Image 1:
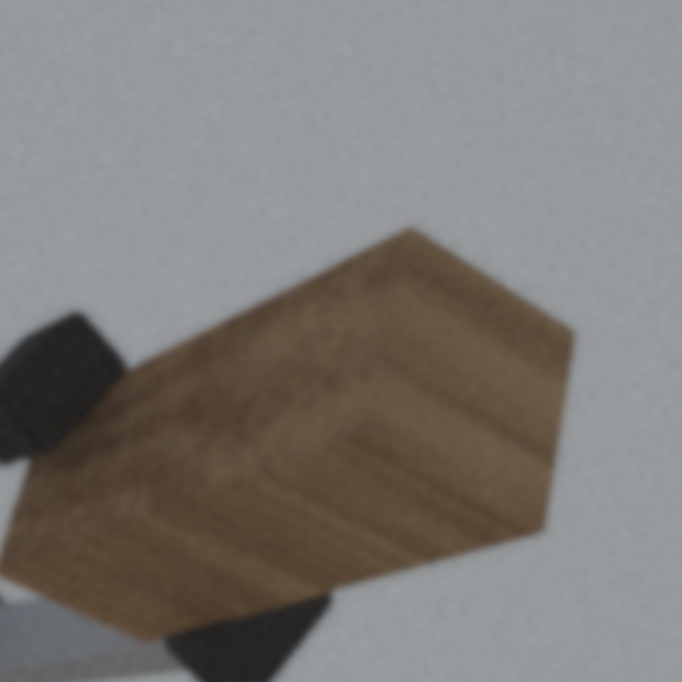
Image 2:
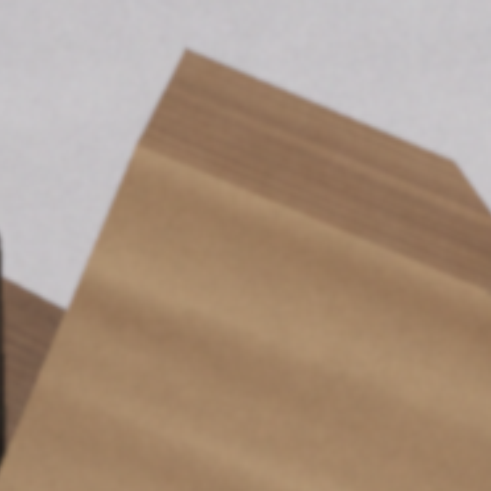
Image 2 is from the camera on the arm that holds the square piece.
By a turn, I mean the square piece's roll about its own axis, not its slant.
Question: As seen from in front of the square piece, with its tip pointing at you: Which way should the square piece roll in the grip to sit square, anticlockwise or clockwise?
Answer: clockwise

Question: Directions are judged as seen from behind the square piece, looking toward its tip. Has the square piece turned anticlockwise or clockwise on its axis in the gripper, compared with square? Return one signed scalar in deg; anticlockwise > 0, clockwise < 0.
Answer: -23

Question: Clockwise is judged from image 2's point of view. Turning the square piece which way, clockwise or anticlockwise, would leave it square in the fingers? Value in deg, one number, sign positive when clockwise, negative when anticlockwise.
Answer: -23
